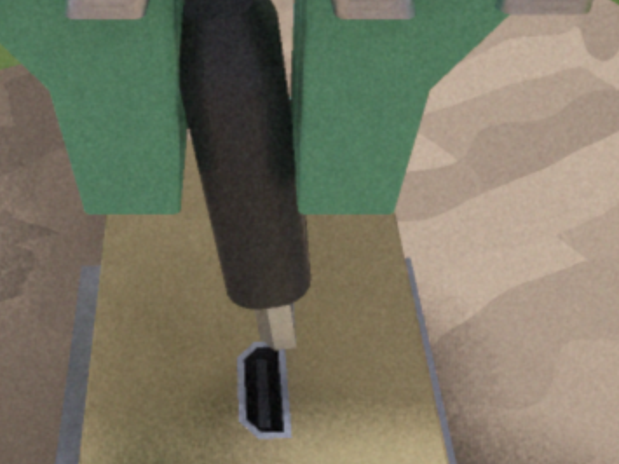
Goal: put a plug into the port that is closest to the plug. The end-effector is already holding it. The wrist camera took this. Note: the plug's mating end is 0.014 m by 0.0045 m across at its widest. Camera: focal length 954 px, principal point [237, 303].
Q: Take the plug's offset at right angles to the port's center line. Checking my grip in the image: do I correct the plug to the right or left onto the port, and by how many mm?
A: Left, 1.6 mm
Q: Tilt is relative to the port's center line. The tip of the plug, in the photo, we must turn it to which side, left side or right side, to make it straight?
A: left
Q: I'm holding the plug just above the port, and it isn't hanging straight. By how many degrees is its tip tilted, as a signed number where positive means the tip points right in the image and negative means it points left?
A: 8.1°
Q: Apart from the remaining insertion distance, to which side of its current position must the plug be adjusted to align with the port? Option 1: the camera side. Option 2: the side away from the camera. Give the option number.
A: 1
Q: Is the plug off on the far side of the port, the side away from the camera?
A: Yes
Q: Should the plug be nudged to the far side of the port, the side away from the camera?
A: No
